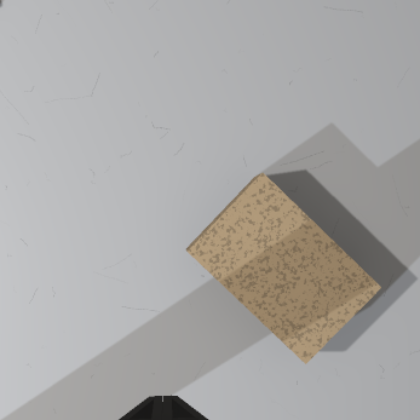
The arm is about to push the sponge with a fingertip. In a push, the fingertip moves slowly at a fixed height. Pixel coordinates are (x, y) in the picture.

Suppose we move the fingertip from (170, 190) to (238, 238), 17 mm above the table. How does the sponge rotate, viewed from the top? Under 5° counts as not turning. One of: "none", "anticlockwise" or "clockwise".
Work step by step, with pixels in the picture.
In the picture, it goes mostly right.
The center of mass is at (279, 267).
The push's line passes through the center of mass.
Pushing right, through the center of mass, slides it with almost no turn.
Answer: none
